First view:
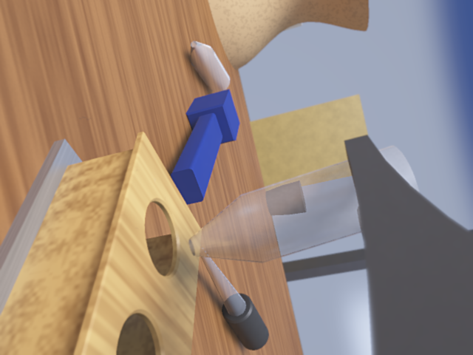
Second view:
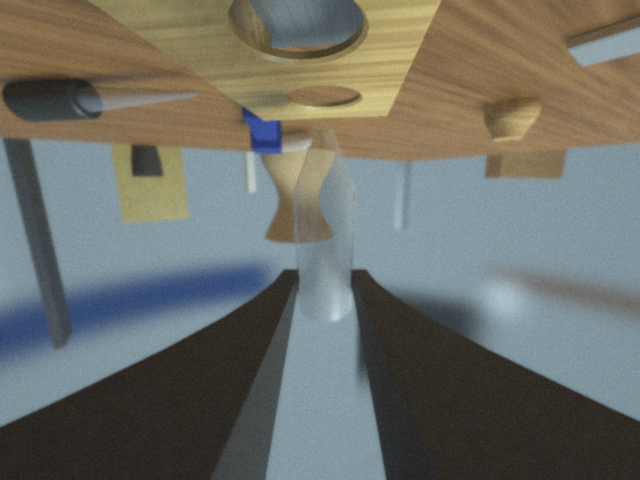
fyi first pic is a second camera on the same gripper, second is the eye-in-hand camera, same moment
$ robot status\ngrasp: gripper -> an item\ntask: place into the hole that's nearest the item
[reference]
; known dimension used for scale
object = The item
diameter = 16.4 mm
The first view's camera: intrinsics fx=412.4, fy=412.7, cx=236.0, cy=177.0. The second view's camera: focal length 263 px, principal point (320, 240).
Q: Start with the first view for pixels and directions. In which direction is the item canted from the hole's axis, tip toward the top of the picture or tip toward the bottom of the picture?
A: down
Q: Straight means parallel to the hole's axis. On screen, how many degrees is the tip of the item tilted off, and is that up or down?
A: 6°, down
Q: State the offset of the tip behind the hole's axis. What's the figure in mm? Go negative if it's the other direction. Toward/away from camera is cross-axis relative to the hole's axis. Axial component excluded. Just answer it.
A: -4.2
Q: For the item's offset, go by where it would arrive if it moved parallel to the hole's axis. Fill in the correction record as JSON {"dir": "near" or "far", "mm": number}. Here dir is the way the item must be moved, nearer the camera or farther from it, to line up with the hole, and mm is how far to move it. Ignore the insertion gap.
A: {"dir": "far", "mm": 4.2}
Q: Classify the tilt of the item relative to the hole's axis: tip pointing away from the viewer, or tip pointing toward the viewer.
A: toward
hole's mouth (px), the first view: (163, 237)
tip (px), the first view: (191, 247)
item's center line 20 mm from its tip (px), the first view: (273, 221)
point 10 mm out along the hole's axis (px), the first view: (201, 230)
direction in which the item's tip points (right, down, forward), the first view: [-0.95, 0.31, 0.08]
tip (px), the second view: (324, 129)
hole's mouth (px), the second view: (323, 99)
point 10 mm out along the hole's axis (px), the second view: (323, 140)
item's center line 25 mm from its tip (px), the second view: (324, 227)
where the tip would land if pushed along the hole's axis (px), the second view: (324, 92)
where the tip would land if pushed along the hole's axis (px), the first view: (159, 253)
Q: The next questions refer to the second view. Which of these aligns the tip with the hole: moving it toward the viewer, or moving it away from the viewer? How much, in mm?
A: away, 5.5 mm
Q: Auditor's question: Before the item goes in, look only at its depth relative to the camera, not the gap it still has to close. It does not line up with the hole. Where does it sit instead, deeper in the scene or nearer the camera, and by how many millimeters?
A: Nearer the camera, 5.5 mm
